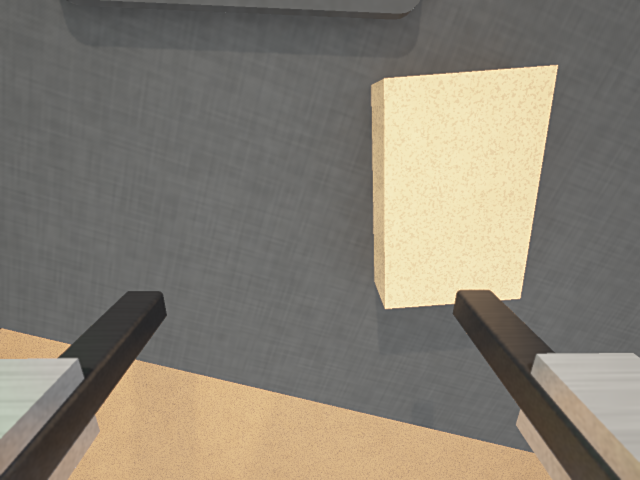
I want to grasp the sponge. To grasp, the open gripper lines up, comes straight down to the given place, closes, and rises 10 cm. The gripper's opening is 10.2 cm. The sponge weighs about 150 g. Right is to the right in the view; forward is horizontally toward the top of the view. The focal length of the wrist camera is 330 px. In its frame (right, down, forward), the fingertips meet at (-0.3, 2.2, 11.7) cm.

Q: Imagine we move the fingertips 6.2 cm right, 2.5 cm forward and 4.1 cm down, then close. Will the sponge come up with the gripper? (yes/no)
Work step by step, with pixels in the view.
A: Open fingertips: (335, 205) and (561, 205)
Their height above the table: 2.3 cm
Way in: clear.
The fingers overlap it by 0.5 cm from their tips.
Width at the pads: 6.6 cm
Once gripped, the pads press on it about 5° from head-on.
Weight: about 150 g
Center of mass: (447, 194), 0.3 cm horizontally from the middle of where it's gripped
The pads can hold that.
Answer: yes
